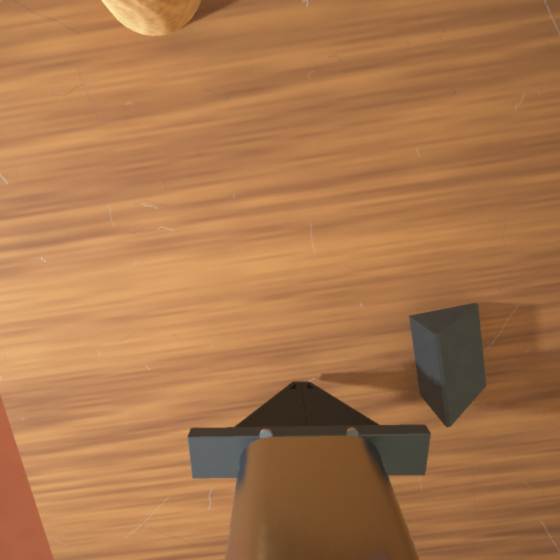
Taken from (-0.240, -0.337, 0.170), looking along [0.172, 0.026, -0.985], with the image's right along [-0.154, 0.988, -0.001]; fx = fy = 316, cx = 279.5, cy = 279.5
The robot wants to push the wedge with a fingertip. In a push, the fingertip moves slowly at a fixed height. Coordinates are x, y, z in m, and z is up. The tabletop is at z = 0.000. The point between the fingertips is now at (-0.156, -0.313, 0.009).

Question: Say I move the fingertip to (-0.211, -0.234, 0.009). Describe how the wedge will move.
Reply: It slides, and turns clockwise by about 60° (seen from above).

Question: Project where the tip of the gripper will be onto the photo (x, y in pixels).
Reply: (464, 311)
